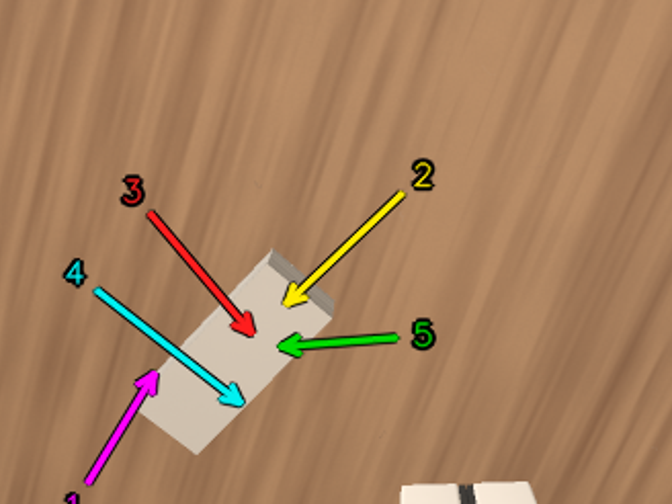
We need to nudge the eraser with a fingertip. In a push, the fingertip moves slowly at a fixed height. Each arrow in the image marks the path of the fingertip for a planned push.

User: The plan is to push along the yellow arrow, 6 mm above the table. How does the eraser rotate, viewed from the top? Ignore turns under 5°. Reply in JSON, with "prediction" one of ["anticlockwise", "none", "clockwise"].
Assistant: {"prediction": "none"}
